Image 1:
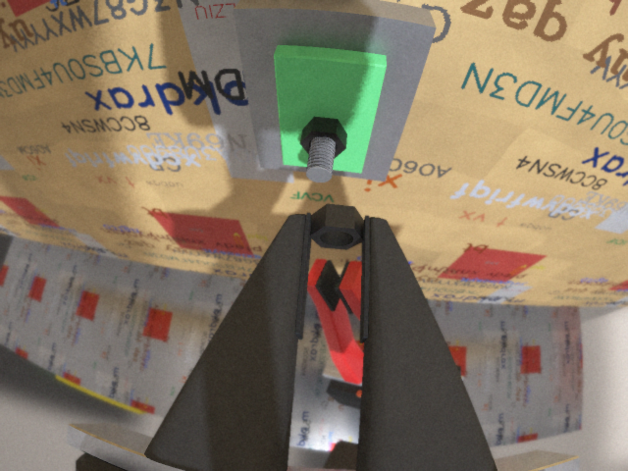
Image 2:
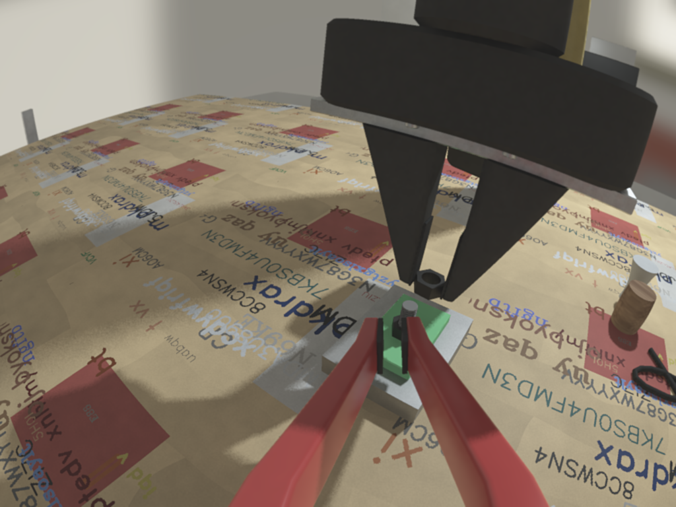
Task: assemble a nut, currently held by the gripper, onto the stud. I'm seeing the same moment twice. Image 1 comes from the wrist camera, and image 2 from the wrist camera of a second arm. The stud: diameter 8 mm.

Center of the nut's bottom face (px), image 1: (337, 216)
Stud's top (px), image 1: (318, 175)
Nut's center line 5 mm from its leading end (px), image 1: (337, 232)
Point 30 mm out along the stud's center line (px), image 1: (305, 272)
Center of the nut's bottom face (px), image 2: (427, 290)
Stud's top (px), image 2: (410, 305)
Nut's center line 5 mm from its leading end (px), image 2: (430, 281)
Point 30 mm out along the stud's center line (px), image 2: (421, 252)
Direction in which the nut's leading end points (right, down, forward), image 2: [-0.10, 0.83, 0.55]
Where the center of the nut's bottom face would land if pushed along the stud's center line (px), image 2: (422, 311)
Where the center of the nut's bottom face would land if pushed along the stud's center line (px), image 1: (341, 179)
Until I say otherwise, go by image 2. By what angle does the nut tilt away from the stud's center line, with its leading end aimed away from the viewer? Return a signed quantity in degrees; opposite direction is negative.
-1
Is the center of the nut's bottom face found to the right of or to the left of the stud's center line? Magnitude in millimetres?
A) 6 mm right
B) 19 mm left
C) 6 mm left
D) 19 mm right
A
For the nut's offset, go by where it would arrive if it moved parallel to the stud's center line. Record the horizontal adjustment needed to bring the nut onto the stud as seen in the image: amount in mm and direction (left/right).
6 mm left
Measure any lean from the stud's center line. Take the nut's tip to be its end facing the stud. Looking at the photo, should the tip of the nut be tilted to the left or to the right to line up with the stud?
To the right.
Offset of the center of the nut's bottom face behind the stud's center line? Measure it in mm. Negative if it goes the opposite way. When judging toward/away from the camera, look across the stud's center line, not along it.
-2
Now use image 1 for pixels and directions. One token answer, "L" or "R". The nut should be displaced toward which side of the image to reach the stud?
L
